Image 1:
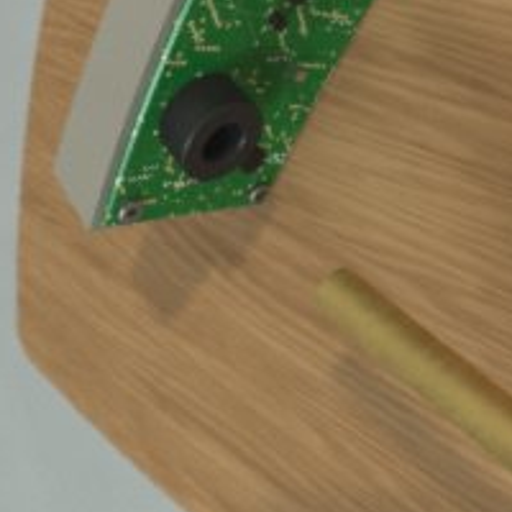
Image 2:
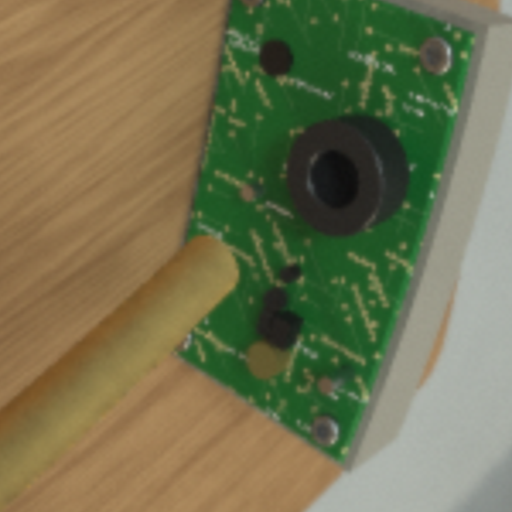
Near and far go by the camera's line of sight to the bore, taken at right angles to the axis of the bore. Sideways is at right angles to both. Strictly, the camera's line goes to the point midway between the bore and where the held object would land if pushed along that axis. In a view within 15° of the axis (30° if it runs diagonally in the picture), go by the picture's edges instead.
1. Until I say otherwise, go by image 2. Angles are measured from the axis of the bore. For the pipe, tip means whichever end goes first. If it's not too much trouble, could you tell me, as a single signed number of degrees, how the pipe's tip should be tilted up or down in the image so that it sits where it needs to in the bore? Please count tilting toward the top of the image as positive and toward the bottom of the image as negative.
-16°
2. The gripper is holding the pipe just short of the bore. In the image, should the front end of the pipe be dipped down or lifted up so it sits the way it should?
down
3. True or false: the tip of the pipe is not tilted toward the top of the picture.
False
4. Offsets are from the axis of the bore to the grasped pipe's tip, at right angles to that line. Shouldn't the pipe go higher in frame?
Yes
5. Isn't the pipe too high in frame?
No
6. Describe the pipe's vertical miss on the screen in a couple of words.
Too far down
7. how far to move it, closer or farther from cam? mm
farther, 3.3 mm
